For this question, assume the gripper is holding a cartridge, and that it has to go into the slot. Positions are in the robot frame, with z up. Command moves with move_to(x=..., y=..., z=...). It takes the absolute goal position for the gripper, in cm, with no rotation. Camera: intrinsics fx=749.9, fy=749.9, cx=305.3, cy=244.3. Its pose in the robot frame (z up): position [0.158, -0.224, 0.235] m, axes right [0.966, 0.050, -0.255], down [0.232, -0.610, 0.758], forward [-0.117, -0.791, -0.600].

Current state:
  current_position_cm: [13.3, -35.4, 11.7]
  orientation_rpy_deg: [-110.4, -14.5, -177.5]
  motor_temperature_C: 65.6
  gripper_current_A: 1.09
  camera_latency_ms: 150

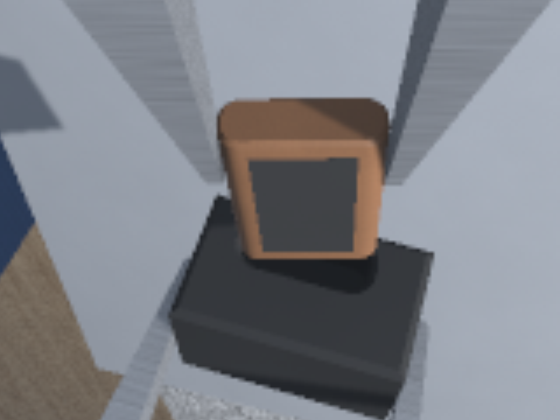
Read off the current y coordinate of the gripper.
-35.4 cm
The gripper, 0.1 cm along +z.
move_to(x=13.3, y=-35.4, z=11.8)
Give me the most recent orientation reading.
[-110.4, -14.5, -177.5]
